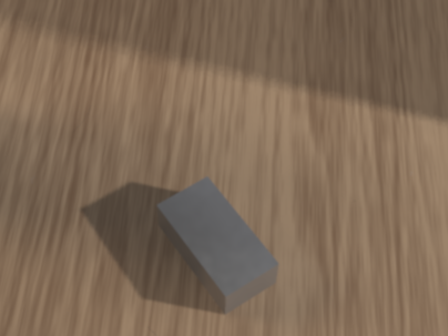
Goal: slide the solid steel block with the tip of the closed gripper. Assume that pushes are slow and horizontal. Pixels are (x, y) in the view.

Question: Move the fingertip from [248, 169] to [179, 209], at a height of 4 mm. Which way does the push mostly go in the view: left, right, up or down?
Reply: left

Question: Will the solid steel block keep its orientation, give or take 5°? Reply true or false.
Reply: false
